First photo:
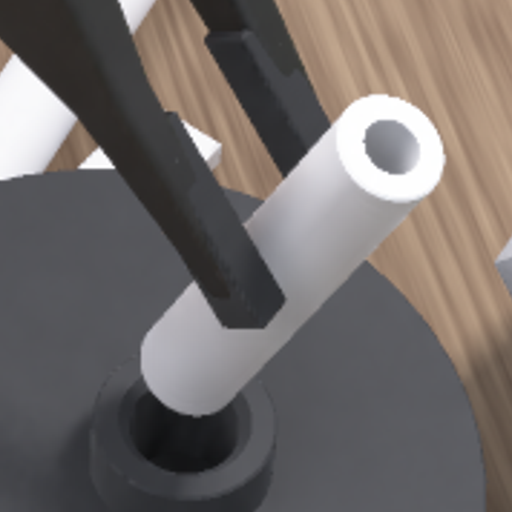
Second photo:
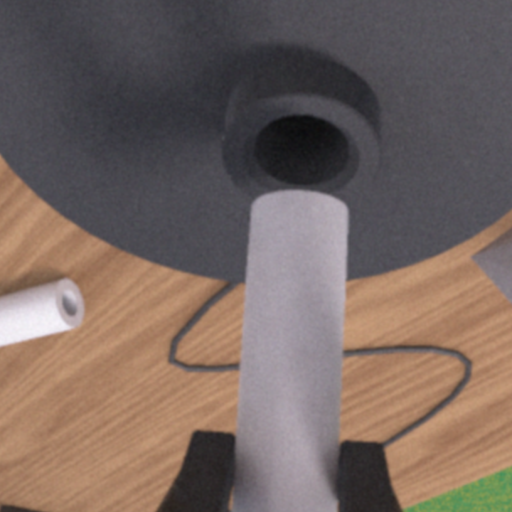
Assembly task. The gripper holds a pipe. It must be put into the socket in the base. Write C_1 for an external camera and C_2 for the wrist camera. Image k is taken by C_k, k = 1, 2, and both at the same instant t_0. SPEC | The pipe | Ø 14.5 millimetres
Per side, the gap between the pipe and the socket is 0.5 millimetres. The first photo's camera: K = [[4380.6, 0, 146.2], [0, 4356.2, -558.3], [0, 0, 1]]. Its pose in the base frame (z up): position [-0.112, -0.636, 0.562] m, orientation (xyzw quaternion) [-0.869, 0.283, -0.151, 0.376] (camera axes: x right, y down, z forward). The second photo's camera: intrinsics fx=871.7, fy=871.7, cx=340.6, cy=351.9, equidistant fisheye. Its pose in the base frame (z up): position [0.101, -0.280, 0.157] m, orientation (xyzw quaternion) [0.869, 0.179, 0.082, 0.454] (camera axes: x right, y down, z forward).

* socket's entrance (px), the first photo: (185, 420)
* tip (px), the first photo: (189, 365)
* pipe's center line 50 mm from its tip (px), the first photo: (328, 215)
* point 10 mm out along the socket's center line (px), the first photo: (189, 377)
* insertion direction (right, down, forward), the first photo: [-0.05, 0.74, 0.67]
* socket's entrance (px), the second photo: (301, 157)
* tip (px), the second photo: (299, 210)
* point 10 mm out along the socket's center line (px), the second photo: (297, 201)
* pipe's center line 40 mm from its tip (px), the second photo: (285, 478)
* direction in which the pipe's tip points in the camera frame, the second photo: [0.04, -0.97, 0.24]
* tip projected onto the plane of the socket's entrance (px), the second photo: (303, 156)
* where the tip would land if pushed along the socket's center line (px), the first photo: (184, 417)
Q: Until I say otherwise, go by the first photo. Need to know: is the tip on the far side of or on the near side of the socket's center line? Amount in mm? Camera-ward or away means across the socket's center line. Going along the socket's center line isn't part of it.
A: far side, 0.5 mm
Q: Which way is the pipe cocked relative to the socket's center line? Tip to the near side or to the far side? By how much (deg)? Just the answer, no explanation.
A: far side, 10°
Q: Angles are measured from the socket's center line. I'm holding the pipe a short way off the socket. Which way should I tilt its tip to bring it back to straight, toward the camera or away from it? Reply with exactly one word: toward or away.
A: toward
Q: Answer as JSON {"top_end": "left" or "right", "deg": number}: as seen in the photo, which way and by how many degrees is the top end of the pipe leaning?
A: {"top_end": "right", "deg": 18}
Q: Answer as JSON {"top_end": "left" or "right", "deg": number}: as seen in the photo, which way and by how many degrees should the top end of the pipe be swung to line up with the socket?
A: {"top_end": "left", "deg": 18}
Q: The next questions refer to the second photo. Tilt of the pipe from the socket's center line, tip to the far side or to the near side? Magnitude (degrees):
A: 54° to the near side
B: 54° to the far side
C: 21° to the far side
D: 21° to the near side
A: D
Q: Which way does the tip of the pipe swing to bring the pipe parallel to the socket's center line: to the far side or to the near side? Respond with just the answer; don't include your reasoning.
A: far side
